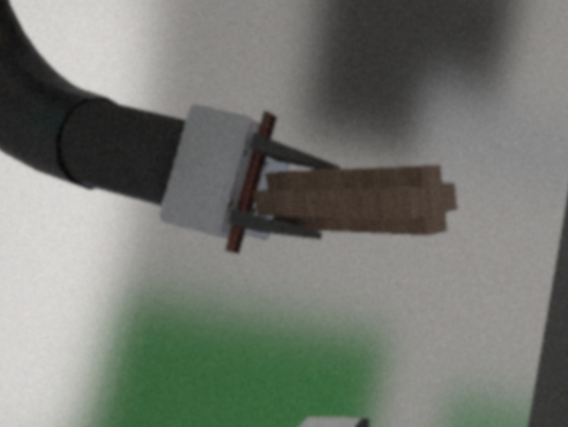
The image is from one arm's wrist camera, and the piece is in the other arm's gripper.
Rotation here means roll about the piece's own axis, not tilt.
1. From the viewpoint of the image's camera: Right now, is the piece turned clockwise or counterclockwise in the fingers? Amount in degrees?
counterclockwise, 24°
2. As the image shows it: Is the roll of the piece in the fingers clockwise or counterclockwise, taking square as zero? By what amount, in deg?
counterclockwise, 24°
